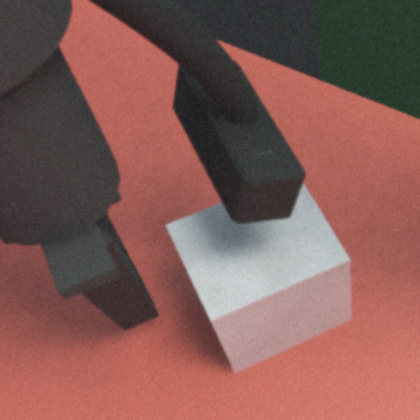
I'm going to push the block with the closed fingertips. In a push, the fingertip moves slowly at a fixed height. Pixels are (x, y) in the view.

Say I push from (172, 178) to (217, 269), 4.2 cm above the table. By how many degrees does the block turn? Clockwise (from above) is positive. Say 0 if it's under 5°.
-25
